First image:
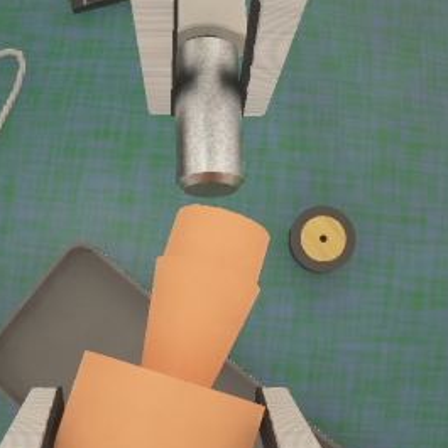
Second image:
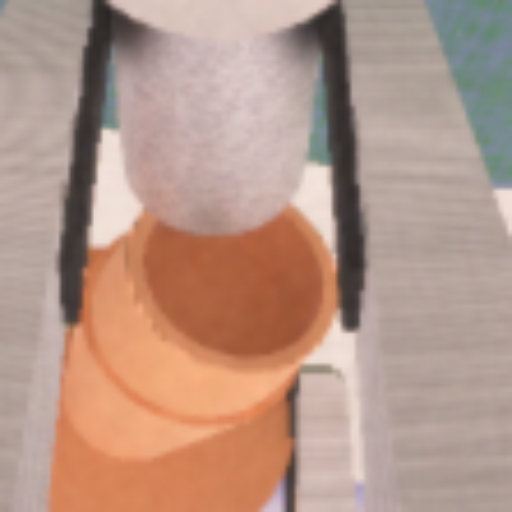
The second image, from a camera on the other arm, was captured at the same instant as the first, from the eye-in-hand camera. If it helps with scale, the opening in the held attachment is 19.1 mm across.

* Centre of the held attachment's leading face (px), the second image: (235, 272)
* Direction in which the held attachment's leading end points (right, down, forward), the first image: [0.31, -0.91, 0.27]
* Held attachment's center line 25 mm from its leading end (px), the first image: (192, 324)
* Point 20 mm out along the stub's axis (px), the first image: (211, 267)
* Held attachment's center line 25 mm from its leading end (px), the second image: (161, 360)
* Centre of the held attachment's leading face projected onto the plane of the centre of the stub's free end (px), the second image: (237, 228)
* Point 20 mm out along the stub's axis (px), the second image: (212, 245)
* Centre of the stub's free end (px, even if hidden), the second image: (214, 163)
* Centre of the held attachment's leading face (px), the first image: (223, 225)
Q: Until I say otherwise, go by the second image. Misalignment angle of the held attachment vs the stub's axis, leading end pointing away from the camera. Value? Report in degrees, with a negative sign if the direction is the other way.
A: 4
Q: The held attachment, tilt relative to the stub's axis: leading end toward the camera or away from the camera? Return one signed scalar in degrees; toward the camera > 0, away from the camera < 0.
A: -4
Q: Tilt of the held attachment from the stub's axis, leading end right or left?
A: Right
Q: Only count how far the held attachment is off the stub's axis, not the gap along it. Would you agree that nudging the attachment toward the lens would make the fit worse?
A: Yes
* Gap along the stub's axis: 10.8 mm
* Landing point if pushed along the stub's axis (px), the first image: (222, 181)
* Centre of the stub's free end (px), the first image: (210, 190)
